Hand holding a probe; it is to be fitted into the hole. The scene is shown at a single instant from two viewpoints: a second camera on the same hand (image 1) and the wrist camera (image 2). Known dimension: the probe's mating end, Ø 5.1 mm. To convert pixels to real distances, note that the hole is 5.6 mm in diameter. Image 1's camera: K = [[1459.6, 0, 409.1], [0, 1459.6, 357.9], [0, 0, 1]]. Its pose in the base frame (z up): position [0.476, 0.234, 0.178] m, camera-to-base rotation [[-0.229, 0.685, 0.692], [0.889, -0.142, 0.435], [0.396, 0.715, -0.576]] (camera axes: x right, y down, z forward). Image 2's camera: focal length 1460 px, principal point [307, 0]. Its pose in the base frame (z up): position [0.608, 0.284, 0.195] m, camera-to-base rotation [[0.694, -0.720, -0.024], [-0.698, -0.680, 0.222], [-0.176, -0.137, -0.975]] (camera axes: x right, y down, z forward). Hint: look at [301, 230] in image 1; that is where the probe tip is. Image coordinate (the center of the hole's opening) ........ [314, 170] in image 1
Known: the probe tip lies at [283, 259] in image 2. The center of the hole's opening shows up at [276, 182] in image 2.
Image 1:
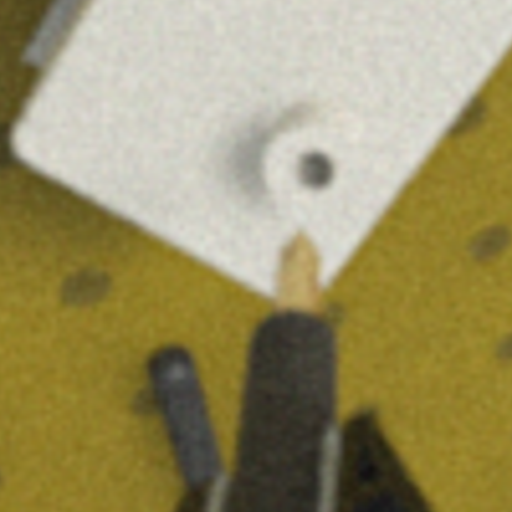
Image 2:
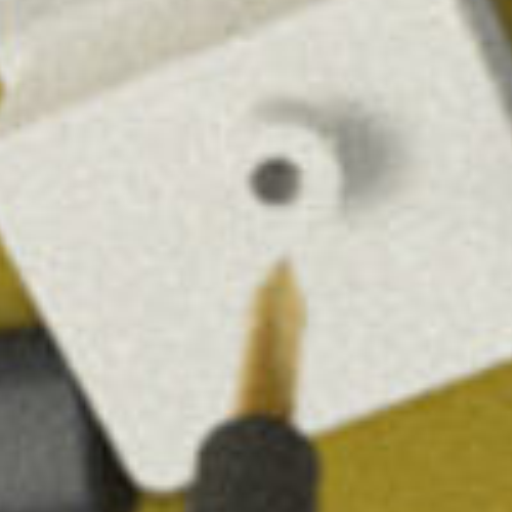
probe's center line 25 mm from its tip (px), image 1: [294, 333]
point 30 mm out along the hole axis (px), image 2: [273, 340]
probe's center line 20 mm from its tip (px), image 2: [266, 396]
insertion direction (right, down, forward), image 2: [-0.01, -0.30, 0.95]
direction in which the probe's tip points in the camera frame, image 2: [0.05, -0.36, 0.93]
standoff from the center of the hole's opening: 15 mm
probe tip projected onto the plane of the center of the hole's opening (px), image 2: [284, 187]
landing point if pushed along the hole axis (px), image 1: [306, 170]
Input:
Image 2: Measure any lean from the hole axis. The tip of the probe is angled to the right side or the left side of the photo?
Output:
It is angled to the right side.
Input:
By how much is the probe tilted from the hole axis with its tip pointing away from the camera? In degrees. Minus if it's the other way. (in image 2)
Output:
-4
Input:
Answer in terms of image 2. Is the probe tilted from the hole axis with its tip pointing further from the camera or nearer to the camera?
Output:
nearer
